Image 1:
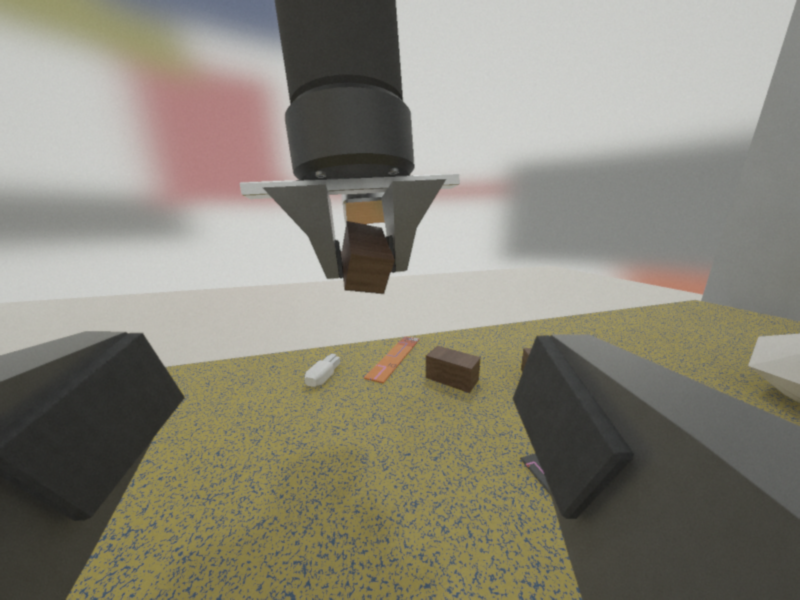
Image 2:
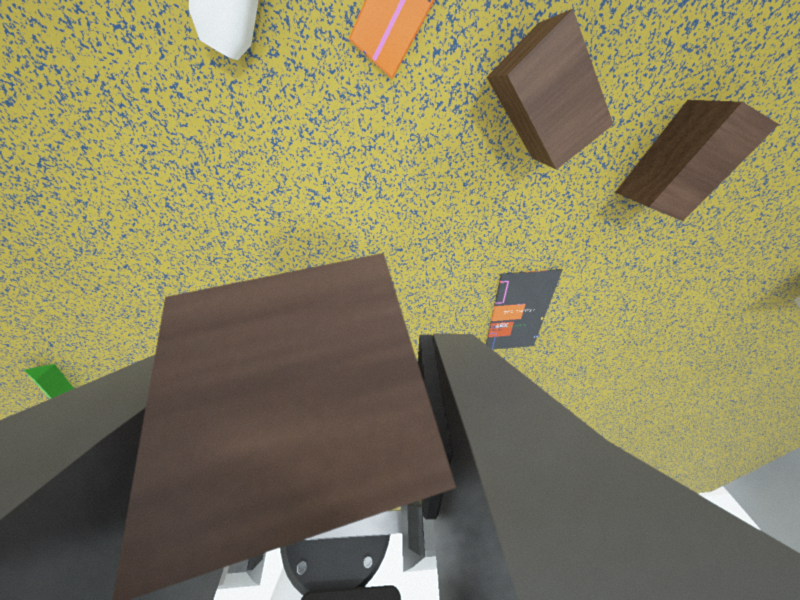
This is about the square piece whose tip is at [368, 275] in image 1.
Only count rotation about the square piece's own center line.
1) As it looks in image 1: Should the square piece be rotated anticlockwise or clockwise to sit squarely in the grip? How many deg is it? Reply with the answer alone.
Anticlockwise, 15°
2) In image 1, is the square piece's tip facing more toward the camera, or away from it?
Toward
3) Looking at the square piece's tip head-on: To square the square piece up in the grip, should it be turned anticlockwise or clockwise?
Anticlockwise
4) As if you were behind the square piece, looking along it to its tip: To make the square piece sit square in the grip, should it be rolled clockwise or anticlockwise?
Clockwise
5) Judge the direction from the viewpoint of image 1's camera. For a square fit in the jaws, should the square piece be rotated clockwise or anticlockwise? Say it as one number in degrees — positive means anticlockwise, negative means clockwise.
15
